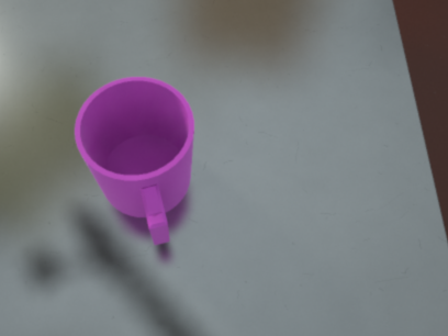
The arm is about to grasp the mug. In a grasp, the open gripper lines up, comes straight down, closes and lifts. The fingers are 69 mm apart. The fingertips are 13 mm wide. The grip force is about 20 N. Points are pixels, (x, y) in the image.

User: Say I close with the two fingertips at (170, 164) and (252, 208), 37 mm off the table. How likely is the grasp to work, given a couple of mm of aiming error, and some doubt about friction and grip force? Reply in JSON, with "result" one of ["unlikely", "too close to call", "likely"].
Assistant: {"result": "likely"}
